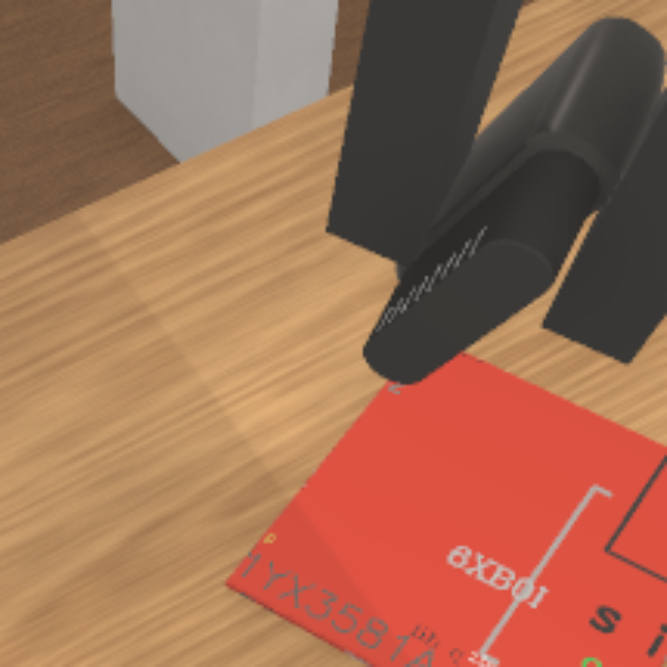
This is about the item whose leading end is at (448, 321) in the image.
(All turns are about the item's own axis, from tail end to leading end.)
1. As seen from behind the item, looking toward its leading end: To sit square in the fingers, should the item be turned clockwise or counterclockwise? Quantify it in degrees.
18.7 degrees clockwise

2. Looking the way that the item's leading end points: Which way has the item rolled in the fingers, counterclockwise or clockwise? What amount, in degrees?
18.7 degrees counterclockwise
